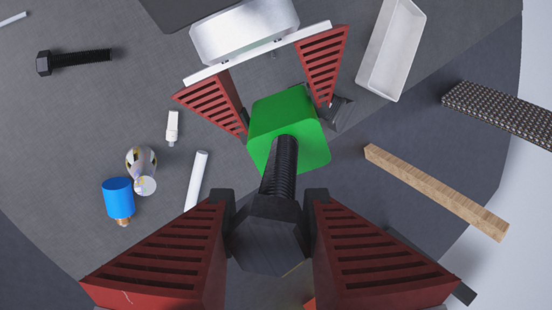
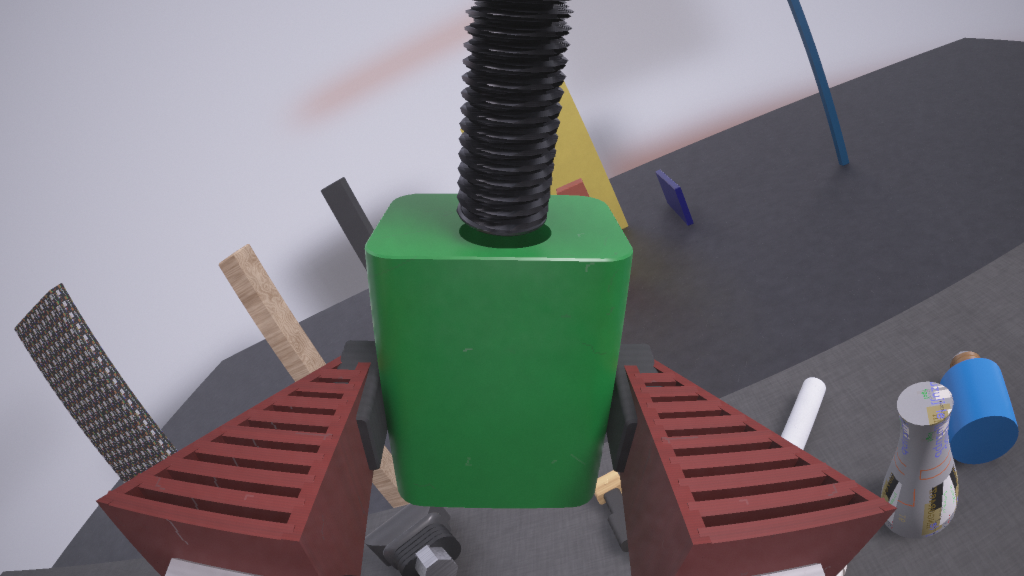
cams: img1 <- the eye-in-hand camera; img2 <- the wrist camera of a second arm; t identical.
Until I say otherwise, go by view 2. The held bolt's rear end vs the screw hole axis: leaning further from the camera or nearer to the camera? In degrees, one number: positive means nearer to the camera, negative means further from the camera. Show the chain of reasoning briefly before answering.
If it were straight, the held bolt would be seen about 71° from end-on
It's seen about 61° from end-on
Its rear end leans 71 - 61 = 10° nearer to the camera, so its leading end points further from the camera
Answer: 10
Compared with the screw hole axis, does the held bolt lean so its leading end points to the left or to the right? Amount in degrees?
3° left
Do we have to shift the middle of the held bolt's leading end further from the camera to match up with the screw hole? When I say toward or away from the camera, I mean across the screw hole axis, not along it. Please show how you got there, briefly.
View 2: leading end at (502, 214), screw hole at (505, 230)
View 1: leading end at (285, 146), screw hole at (284, 146)
Let g be the gap along the axis, d the offset away from view 2's camera, and s the offset to the right in view 2
s ≈ -0.6 mm
In view 2 it looks 2.8 mm out along the axis: 0.93 g + 0.36 d = 2.8
In view 1 it looks 0.3 mm out along the axis: 0.52 g + 0.82 d + 0.23 s = 0.3
Solving: g = 3.7 mm, d = -1.8 mm
Answer: yes
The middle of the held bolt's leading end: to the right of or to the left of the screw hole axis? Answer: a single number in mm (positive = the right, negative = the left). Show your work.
Leading end at (502, 214), screw hole at (505, 230)
Gap along the axis ≈ 3.7 mm
Pushed straight in, it lands at (501, 234)
Its miss has a component of 3.2 px to the left
Scale that way ≈ 5.68 px/mm
Offset = 3.2 / 5.68 = 0.6 mm
Answer: -0.6
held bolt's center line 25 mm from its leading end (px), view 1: (281, 165)
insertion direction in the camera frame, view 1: [-0.02, -0.54, 0.84]
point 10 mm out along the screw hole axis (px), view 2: (506, 176)
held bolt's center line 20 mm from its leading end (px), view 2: (511, 102)
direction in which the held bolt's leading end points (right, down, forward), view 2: [-0.08, 0.80, 0.60]
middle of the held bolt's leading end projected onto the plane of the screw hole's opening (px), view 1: (284, 143)
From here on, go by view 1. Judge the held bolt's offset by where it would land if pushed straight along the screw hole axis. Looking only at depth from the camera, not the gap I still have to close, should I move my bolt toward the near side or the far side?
Toward the far side.
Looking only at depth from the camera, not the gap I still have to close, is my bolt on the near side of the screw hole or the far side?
It's on the near side.
